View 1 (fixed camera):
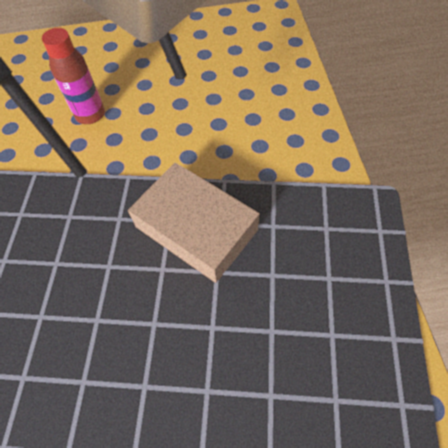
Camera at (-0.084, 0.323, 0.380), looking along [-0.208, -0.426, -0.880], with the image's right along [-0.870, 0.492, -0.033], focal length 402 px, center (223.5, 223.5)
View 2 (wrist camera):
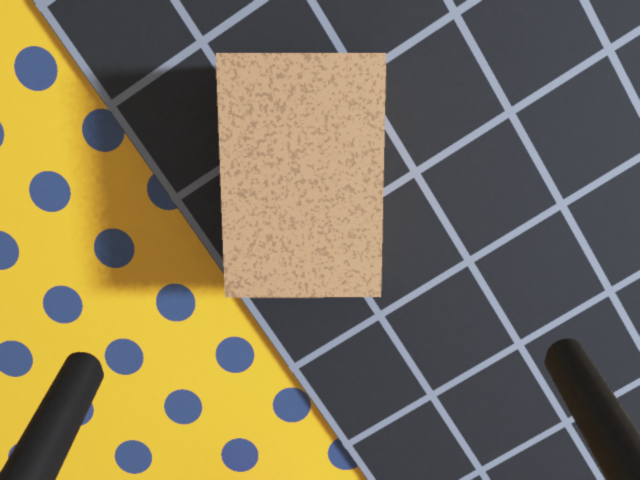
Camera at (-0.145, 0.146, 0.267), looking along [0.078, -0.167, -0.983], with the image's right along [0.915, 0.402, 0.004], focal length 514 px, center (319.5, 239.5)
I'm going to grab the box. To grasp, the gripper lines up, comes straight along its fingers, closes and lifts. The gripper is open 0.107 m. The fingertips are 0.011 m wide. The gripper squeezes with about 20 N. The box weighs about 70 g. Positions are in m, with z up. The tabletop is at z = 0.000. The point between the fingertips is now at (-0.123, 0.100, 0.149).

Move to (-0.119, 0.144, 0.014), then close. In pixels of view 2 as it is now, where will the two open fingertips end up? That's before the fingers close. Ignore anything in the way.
(255, 172) and (475, 166)

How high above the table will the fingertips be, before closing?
0.014 m

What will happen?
A finger hits the box on the way in.

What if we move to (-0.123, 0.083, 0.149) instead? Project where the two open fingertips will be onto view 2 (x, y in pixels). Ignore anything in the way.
(82, 421) and (512, 409)

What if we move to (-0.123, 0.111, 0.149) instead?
(119, 326) and (565, 313)

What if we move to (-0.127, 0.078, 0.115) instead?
(113, 374) and (453, 365)
